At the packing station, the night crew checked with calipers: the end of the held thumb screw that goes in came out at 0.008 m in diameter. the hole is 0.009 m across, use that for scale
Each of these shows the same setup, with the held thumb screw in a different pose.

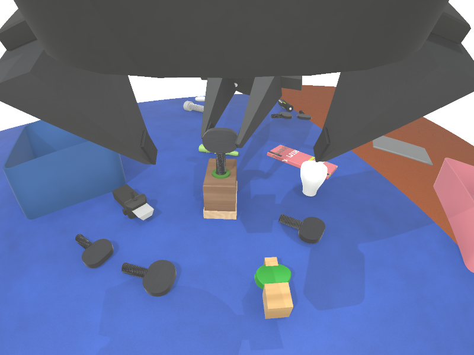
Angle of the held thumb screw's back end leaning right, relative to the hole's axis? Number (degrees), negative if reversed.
0.0
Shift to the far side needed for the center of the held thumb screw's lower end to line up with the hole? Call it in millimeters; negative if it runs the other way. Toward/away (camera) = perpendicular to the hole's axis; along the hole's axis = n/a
0.0
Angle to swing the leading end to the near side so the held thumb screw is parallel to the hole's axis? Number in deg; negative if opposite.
0.0

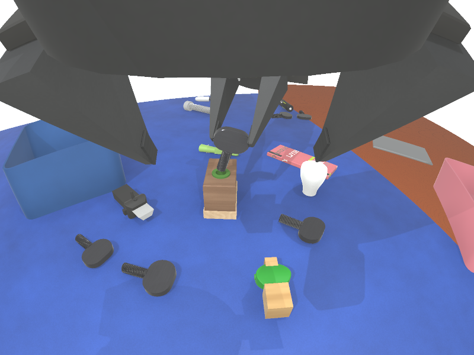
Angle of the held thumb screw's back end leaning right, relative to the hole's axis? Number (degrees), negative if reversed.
+16.9
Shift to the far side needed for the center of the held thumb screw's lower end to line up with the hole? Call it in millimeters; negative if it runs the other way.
+0.2
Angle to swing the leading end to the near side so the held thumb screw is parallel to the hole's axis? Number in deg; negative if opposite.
+8.6

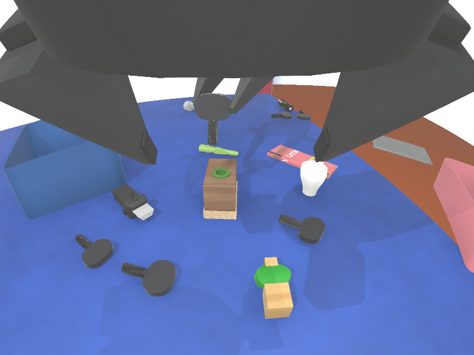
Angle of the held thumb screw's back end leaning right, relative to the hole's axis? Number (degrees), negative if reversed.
+2.3
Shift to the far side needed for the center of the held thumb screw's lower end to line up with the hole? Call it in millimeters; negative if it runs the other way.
+3.3
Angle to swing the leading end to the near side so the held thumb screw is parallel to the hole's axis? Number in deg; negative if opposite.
-5.1

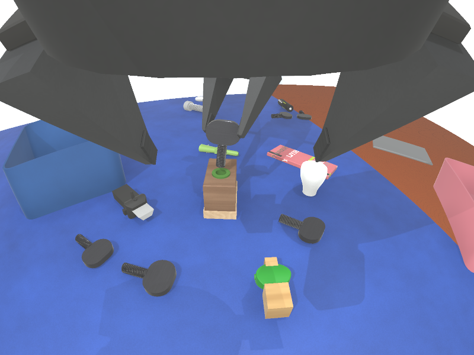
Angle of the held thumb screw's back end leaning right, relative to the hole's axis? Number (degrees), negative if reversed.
+5.5
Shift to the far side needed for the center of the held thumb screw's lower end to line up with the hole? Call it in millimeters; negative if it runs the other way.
-1.4
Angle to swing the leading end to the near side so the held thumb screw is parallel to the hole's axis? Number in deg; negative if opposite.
-7.3

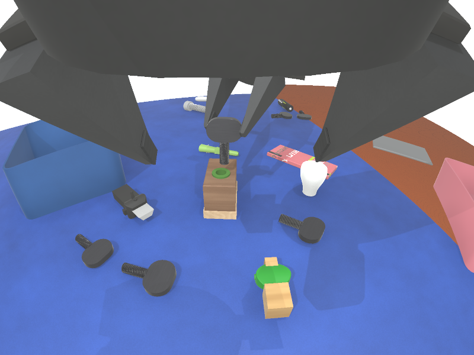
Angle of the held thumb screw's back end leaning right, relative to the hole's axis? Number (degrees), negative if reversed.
+0.3
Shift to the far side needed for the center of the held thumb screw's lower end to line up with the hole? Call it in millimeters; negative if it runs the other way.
-1.6
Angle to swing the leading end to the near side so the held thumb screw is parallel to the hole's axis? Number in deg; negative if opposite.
-2.0

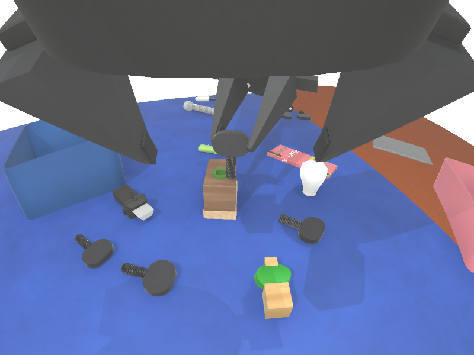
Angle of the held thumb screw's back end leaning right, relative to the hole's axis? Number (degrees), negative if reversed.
-0.3
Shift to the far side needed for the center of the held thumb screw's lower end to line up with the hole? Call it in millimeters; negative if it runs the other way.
+10.4
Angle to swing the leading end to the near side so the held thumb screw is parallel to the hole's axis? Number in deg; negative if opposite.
-0.2

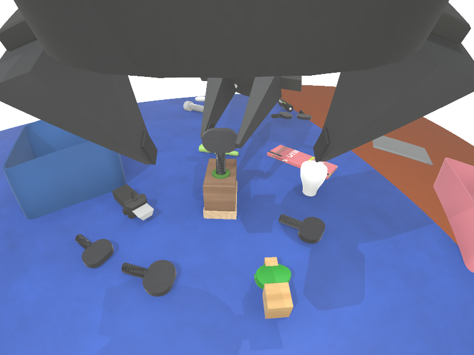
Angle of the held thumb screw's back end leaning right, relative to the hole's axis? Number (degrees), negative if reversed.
-0.7
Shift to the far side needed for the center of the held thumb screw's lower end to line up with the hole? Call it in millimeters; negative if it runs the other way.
-0.1
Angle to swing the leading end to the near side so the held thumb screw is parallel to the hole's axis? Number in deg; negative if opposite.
0.0

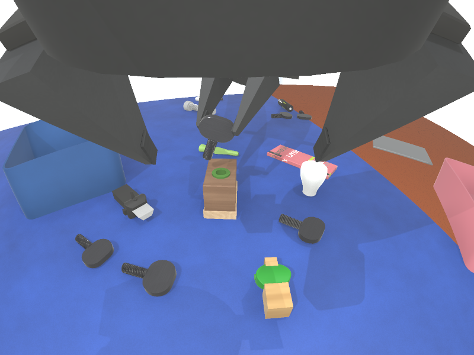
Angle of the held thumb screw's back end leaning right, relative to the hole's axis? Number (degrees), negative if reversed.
+17.7
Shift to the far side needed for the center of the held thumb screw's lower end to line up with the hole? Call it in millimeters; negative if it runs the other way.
-5.8
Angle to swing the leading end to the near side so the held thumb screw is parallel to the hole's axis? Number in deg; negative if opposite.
+10.3
